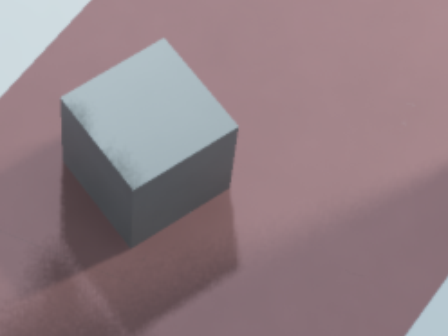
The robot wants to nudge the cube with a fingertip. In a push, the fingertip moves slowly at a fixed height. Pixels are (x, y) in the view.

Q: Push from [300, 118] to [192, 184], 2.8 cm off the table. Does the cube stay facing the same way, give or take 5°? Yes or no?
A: No
